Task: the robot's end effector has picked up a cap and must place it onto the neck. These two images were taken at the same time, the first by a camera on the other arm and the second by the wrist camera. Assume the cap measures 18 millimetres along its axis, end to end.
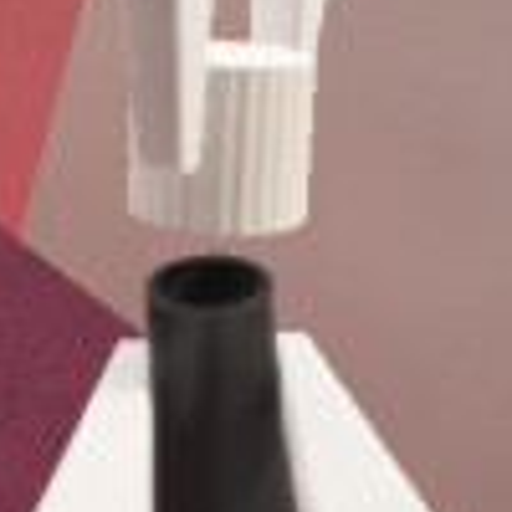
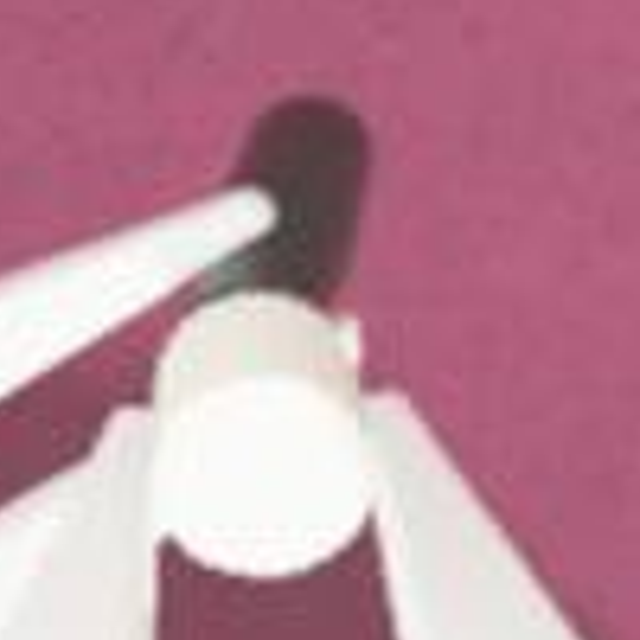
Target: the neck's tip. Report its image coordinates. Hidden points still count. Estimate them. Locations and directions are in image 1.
x=209, y=281

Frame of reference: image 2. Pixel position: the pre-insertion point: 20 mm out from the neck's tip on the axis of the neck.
x=214, y=442

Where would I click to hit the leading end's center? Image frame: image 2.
x=256, y=383

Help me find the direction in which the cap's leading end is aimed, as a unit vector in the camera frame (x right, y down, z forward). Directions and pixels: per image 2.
[-0.03, -0.29, 0.96]

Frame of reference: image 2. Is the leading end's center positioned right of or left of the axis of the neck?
Right

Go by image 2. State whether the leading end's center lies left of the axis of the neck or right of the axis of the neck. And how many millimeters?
Right, 2.2 mm

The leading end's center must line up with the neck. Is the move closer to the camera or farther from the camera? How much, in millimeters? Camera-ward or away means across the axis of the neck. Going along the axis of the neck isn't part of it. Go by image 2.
Farther, 0.7 mm

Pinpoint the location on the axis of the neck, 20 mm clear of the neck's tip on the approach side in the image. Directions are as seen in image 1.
x=200, y=115

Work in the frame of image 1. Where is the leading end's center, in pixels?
x=216, y=210

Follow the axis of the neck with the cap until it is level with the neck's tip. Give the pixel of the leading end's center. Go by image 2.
x=267, y=349

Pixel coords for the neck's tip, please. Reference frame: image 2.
x=245, y=348

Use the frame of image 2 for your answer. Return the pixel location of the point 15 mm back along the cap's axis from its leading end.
x=262, y=460

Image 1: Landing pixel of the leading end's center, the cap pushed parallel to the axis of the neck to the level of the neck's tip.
x=219, y=273

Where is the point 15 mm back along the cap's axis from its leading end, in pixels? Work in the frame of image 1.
x=223, y=80
